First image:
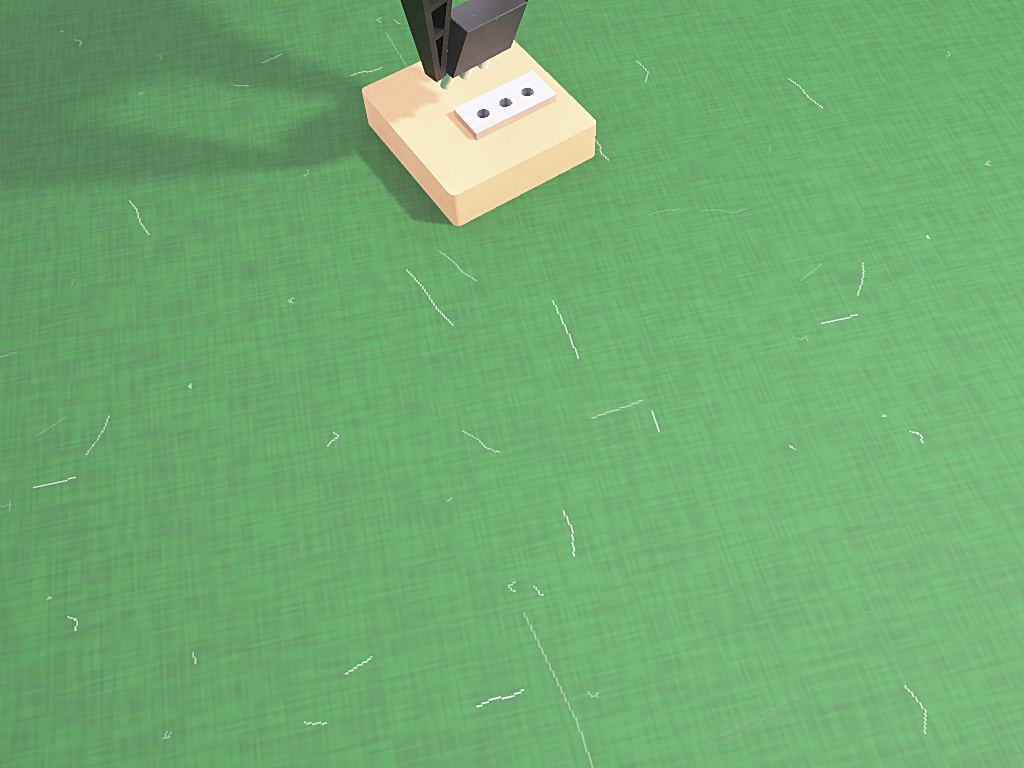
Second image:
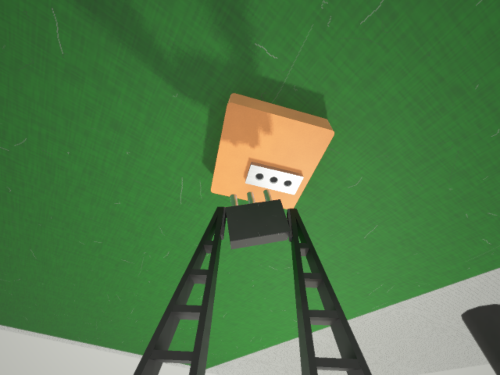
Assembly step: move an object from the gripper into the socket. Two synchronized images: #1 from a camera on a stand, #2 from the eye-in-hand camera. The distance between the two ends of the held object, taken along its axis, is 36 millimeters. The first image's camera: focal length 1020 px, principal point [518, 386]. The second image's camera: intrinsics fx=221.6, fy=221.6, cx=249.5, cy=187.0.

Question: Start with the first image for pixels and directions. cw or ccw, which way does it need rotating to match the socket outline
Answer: cw

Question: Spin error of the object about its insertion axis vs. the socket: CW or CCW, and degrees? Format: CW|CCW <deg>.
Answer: CCW 15

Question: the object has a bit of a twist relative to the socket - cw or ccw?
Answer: ccw

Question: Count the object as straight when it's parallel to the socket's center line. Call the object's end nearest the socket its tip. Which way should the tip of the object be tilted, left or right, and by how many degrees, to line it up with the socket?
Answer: Right, 19 degrees

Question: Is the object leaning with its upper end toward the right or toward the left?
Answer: Its upper end is leaning toward the right.

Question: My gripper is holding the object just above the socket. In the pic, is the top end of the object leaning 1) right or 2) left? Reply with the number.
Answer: 1

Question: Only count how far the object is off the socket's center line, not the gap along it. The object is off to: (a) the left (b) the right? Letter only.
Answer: a

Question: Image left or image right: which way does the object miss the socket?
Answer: Image left

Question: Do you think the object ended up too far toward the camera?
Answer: Yes
